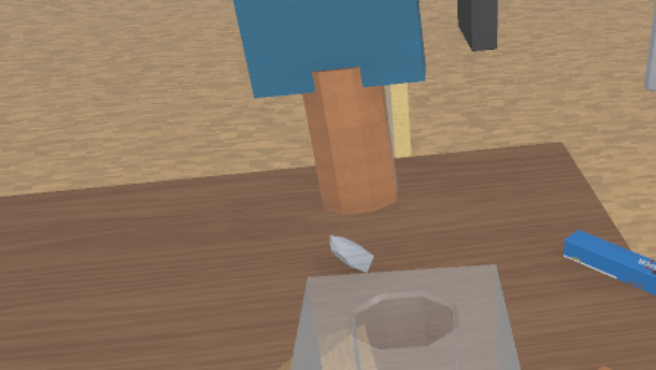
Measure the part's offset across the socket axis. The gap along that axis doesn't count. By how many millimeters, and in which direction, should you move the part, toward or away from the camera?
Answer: 31.8 mm toward the camera
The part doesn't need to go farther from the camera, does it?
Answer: No, it doesn't.
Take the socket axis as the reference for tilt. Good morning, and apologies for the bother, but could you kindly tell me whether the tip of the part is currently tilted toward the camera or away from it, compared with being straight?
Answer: Toward
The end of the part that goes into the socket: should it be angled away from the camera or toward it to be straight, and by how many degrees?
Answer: Away from the camera, 3°
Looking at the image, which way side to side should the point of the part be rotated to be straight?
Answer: Left
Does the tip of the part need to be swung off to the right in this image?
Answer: No.
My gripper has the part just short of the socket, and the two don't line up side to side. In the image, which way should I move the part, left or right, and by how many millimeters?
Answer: Right, 4.4 mm
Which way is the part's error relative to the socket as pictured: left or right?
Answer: Left
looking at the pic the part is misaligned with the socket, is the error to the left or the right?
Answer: to the left
